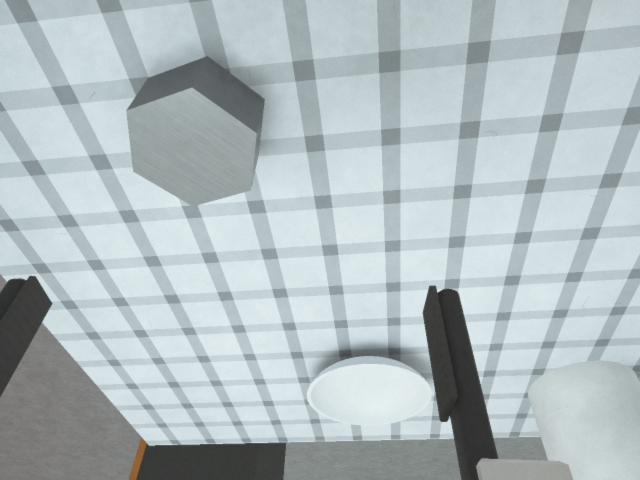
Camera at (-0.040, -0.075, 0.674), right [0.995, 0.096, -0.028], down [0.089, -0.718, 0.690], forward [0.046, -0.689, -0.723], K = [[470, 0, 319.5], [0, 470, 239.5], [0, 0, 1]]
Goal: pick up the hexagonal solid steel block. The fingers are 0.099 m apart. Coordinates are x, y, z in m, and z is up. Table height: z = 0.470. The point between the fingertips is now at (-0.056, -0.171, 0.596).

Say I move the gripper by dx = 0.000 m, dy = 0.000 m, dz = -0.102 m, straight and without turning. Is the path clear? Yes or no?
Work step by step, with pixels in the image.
Path of the gripper's tip: (233, 294) to (273, 104)
Height above the table: 0.126 m to 0.024 m
After 0.096 m, a finger hits the hexagonal solid steel block at (145, 103).
Answer: No

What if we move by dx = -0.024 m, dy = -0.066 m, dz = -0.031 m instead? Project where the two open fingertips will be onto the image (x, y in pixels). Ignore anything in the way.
(69, 331) and (315, 337)
